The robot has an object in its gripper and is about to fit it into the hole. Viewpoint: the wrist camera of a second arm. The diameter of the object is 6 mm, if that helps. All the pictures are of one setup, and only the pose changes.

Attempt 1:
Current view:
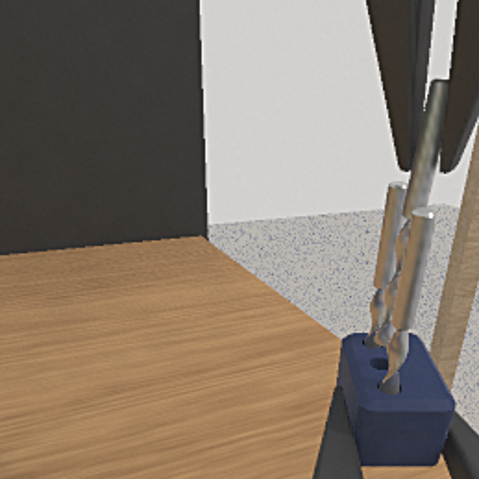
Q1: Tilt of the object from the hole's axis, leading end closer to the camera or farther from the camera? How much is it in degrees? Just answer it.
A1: 3° closer

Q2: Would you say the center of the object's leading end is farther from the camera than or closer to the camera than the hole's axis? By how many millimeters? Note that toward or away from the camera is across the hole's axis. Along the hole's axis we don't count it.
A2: 1.5 mm closer

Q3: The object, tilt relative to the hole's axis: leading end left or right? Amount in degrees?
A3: 2° left

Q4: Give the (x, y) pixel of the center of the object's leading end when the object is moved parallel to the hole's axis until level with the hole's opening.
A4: (379, 366)

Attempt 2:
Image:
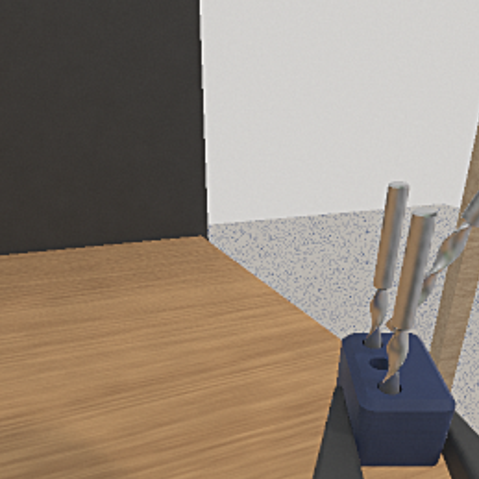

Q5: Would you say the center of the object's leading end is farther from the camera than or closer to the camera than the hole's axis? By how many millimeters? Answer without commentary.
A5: 6.1 mm farther

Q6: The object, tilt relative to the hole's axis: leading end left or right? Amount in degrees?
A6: 22° left

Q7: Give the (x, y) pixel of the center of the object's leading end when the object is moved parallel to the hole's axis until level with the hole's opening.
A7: (387, 354)

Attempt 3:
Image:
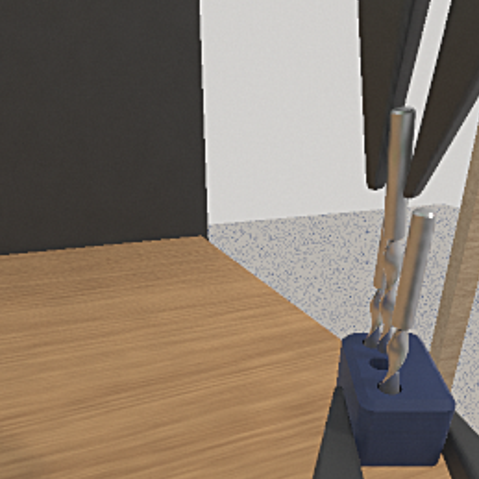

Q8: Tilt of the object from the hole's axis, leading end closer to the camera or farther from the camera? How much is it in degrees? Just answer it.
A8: 4° farther

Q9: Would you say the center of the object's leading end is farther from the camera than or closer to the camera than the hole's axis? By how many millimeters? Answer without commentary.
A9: 3.1 mm farther

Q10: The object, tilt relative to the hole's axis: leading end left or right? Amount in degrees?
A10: 5° right

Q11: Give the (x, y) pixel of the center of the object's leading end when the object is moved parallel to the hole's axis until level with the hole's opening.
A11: (384, 359)

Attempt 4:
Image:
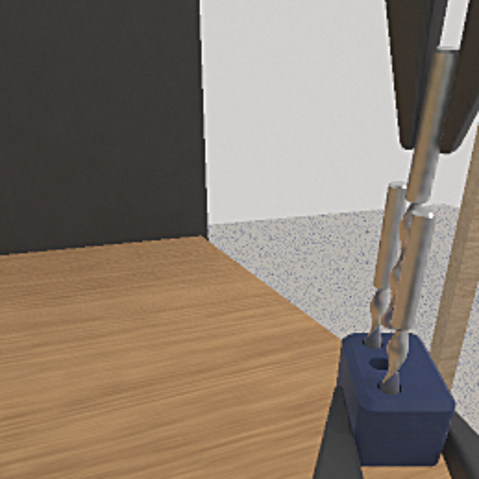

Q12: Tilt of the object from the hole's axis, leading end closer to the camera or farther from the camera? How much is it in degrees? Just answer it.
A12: 6° farther

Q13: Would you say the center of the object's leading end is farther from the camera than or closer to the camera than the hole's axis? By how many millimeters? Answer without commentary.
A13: 1.6 mm closer

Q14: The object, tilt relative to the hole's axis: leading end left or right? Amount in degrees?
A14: 1° left

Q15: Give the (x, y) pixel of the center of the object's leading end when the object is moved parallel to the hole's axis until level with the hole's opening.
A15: (382, 366)

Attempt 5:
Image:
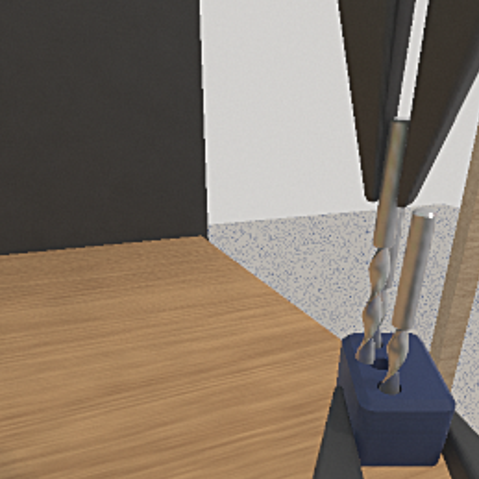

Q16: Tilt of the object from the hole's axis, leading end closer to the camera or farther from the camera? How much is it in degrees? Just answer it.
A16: 0°

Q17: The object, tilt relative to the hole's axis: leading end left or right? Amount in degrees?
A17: 0°

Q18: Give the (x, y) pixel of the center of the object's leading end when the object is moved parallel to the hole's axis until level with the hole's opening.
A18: (364, 361)
